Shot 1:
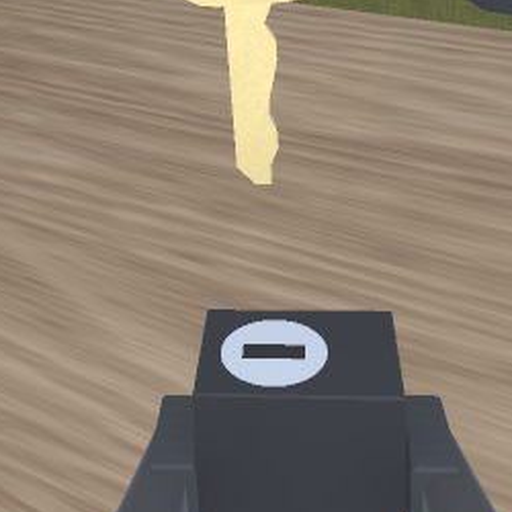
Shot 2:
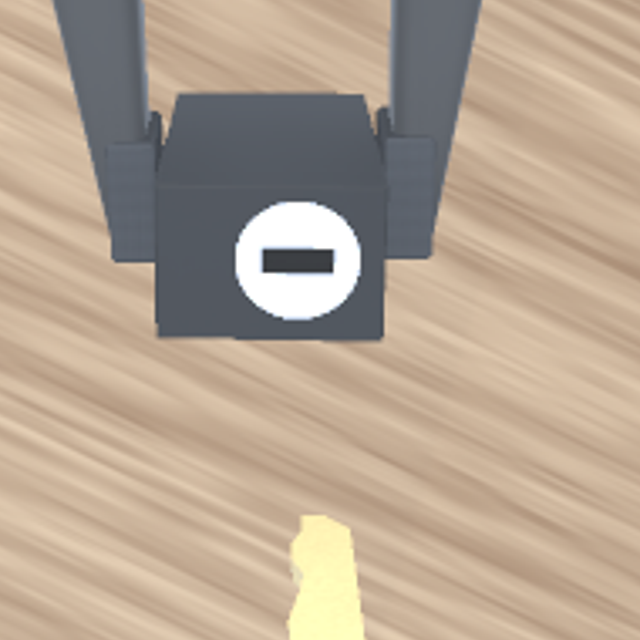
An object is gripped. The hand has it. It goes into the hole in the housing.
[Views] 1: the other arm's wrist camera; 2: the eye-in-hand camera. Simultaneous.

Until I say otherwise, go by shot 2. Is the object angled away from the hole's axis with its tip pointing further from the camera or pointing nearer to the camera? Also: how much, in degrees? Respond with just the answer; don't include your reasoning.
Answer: nearer, 1°
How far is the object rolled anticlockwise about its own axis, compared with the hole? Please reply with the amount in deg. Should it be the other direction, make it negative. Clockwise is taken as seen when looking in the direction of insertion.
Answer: 3
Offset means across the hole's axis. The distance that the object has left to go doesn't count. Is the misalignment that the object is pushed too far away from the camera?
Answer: Yes
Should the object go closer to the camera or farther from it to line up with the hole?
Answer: Closer
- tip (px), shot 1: (263,180)
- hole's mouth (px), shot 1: (273,351)
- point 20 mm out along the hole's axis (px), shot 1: (266,211)
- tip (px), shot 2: (312,525)
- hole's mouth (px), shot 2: (297,260)
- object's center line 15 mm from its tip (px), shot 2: (319,606)
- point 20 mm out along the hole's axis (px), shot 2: (301,331)
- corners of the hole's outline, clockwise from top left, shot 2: (260,247), (334,248), (334,274), (260,273)
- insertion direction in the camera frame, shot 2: [0.09, -0.30, 0.95]
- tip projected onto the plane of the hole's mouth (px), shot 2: (310,474)
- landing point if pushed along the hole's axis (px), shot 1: (267,247)
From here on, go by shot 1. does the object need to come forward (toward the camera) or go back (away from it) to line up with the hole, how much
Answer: forward, 25.7 mm
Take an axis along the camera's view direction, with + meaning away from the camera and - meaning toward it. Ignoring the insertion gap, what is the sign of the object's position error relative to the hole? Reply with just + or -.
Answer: +
